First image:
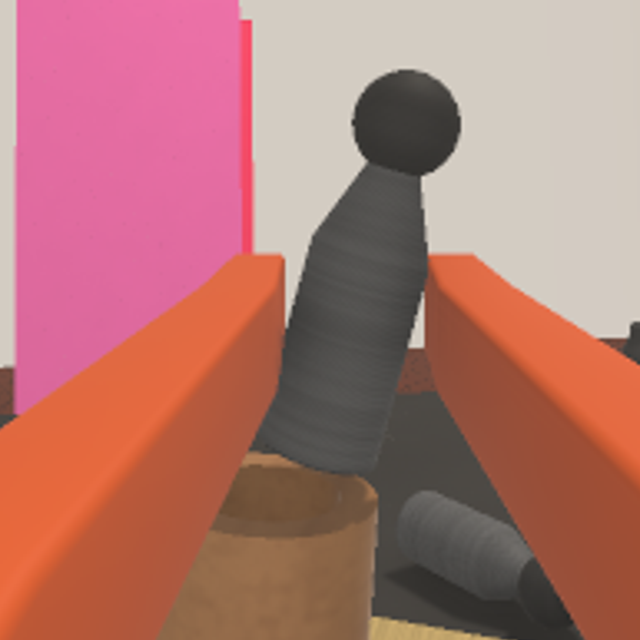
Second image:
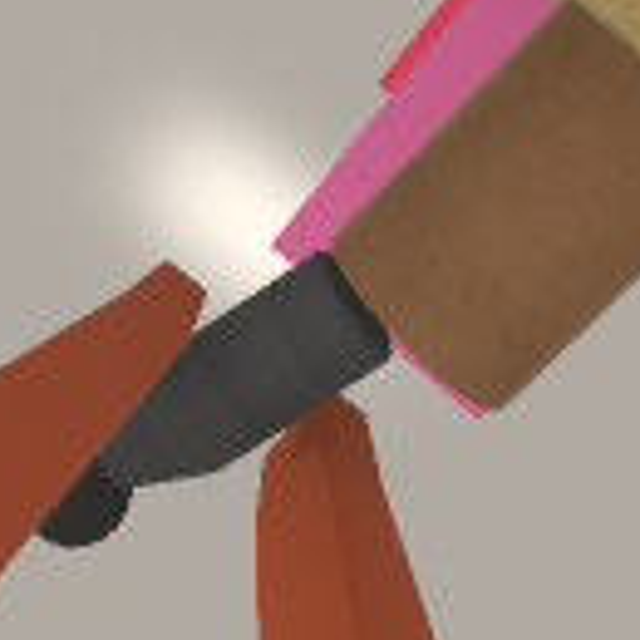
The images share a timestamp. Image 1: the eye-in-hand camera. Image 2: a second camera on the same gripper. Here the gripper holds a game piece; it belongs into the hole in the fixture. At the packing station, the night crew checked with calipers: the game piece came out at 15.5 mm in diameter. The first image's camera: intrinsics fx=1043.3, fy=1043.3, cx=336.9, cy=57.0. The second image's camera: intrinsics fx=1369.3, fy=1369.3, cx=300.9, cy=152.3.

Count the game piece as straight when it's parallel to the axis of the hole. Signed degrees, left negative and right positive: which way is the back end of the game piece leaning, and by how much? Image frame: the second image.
-11°

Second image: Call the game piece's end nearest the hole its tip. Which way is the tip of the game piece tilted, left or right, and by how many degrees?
Right, 11 degrees

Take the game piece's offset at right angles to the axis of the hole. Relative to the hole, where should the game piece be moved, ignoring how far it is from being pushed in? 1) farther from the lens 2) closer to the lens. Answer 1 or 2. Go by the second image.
2

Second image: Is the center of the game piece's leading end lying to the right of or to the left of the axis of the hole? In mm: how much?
Left, 6 mm

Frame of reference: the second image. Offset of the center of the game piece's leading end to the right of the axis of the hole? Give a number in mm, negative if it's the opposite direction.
-6
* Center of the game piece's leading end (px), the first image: (315, 450)
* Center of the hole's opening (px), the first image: (265, 491)
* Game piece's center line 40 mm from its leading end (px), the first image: (401, 142)
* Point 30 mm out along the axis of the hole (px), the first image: (283, 243)
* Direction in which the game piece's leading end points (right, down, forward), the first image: [-0.27, 0.96, -0.05]
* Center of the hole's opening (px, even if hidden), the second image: (418, 320)
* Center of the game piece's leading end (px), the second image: (357, 302)
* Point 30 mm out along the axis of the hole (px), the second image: (243, 494)
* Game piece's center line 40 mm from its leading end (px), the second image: (91, 479)
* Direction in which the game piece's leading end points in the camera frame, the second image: [0.81, -0.56, -0.16]
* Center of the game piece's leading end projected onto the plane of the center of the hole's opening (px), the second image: (381, 277)
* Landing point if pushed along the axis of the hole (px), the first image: (313, 483)

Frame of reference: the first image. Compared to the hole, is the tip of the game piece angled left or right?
Left.

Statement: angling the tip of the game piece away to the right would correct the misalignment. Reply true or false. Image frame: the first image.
true
